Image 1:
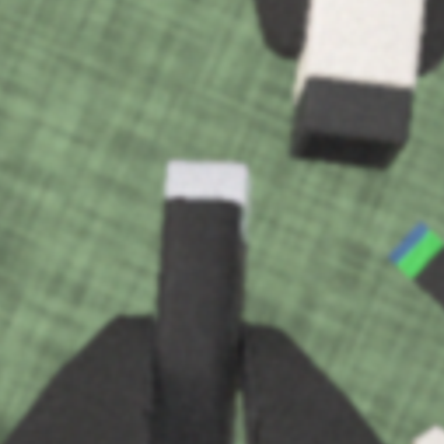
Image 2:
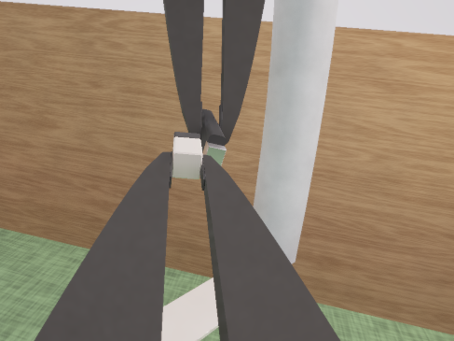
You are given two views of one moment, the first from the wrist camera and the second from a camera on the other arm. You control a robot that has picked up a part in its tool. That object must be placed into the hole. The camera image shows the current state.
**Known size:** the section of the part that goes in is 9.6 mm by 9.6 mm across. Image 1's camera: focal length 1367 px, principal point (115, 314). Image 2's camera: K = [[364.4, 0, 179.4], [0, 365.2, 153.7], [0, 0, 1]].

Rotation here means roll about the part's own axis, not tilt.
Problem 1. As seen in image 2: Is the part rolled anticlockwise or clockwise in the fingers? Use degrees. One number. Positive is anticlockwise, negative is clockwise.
-10

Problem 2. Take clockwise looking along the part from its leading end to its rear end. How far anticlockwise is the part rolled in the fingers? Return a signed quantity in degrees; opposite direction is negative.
-10

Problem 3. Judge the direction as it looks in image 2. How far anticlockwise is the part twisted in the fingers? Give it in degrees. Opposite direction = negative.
-10

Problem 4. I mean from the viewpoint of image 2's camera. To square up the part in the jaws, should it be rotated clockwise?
No
